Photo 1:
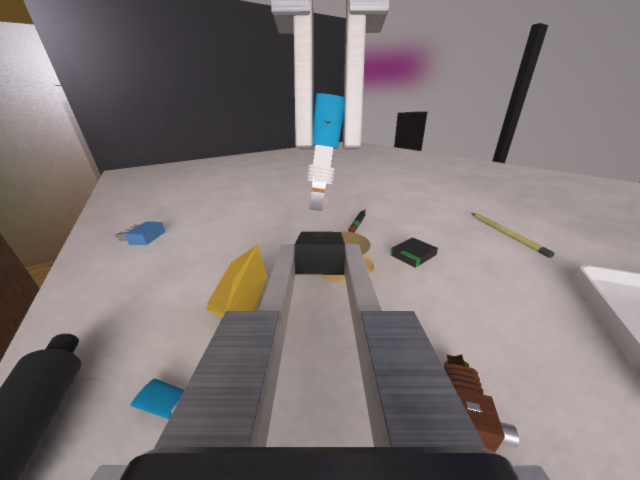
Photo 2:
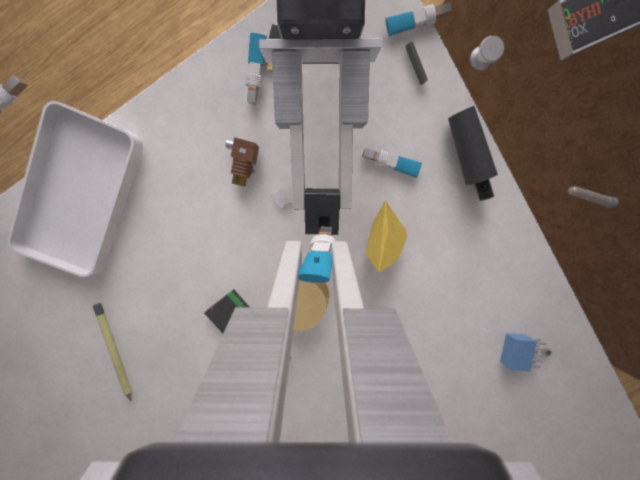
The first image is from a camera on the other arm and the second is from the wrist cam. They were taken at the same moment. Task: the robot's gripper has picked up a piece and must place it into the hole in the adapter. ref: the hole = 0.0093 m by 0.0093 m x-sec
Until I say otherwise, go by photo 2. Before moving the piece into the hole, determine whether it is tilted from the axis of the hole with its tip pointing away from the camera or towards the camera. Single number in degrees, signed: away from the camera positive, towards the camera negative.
1

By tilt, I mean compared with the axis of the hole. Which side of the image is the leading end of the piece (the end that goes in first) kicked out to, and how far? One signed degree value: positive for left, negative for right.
-8°

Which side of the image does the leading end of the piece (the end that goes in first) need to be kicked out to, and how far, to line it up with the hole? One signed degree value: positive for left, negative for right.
8°

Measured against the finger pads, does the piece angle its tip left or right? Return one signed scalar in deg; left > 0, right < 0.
-8

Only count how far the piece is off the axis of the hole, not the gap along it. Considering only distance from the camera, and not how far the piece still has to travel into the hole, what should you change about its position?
Move it closer to the camera

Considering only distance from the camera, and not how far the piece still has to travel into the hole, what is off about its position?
It is too far from the camera
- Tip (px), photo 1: (315, 209)
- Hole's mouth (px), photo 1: (317, 234)
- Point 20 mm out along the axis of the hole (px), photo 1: (317, 204)
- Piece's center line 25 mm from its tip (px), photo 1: (321, 170)
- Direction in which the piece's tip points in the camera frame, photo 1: [-0.14, 0.96, 0.22]
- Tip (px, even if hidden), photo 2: (326, 231)
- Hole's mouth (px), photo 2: (324, 221)
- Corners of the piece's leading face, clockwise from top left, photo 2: (321, 226), (331, 227), (331, 236), (321, 235)
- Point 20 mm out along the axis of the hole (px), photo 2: (324, 230)
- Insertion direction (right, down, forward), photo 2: [-0.01, -0.40, 0.91]
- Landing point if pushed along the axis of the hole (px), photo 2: (325, 224)
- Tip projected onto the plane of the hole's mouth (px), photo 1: (315, 234)

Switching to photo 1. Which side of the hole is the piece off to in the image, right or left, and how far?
Left, 1.5 mm

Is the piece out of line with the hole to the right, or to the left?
left

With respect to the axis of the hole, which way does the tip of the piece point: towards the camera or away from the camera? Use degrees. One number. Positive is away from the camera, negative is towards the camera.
0

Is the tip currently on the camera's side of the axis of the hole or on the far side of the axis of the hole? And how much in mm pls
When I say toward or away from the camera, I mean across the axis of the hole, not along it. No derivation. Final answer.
2.4 mm to the far side

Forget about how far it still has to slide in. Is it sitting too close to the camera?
No
